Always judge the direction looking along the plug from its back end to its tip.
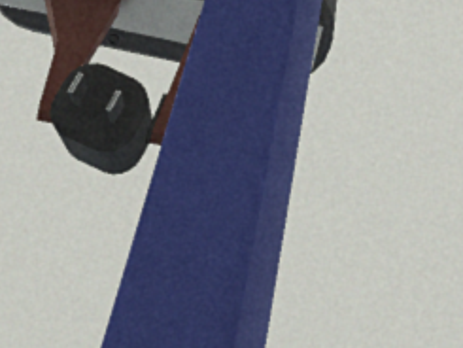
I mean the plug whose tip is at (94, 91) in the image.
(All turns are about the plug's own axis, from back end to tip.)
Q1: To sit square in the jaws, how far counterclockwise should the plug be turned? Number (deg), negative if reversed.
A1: -13
